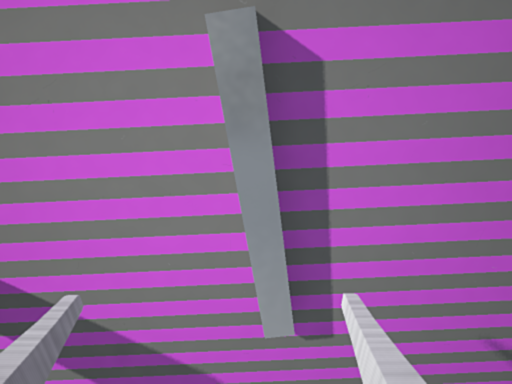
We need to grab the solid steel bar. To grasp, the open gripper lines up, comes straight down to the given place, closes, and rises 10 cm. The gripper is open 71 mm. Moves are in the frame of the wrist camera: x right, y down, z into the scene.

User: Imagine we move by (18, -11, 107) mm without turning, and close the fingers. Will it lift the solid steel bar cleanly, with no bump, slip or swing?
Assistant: No
